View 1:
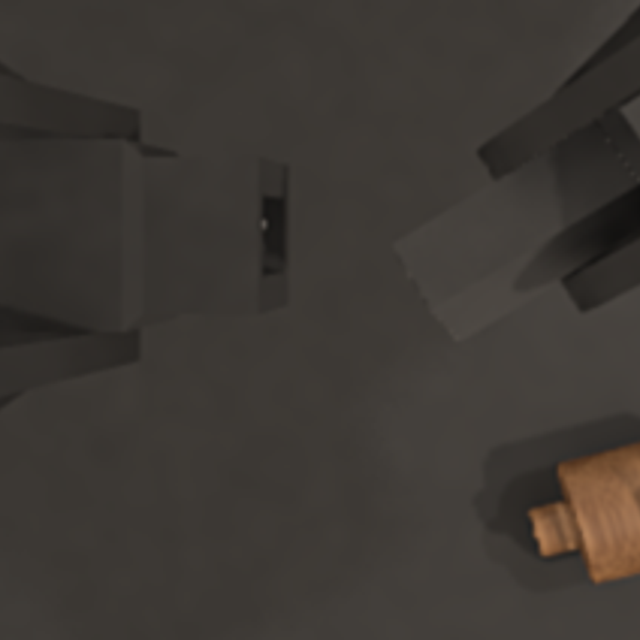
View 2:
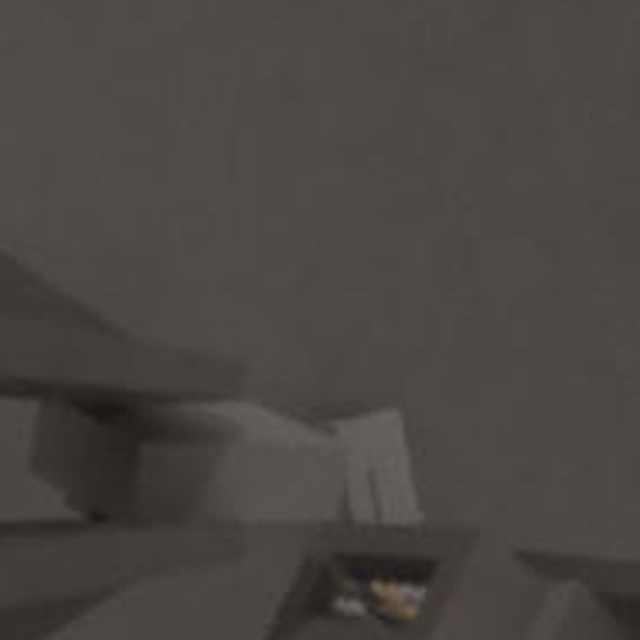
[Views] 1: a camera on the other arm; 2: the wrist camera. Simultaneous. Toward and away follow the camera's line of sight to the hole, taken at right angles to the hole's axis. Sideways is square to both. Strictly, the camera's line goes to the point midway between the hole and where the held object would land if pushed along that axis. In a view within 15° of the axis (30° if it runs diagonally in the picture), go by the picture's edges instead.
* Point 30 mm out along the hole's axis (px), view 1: [630, 235]
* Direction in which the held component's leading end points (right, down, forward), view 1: [-0.82, 0.53, 0.19]
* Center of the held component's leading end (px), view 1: [424, 296]
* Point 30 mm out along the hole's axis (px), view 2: [128, 402]
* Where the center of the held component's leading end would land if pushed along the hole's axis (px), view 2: [392, 537]
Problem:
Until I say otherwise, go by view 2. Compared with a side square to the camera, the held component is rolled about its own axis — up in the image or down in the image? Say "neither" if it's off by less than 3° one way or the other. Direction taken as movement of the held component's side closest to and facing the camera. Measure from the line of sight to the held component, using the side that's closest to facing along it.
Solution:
Down
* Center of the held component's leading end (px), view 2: [294, 459]
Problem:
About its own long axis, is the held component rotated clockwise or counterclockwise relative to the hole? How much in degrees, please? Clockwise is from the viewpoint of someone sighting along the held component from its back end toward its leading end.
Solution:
Clockwise, 15°
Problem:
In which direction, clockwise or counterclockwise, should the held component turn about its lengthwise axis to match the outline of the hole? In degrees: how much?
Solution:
Counterclockwise, 15°
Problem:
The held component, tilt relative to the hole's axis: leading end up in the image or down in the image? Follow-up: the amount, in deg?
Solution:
Up, 30°
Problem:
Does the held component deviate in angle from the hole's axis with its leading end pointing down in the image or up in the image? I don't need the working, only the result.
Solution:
Up
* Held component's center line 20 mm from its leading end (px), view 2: [97, 458]
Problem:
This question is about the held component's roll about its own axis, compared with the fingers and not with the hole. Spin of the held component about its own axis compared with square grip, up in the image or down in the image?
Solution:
Down
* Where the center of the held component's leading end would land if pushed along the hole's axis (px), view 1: [273, 295]
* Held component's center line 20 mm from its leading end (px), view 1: [629, 171]
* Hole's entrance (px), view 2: [367, 588]
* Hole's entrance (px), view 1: [273, 235]
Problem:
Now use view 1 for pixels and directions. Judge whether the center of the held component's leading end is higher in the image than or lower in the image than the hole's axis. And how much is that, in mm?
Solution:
Lower, 5.3 mm
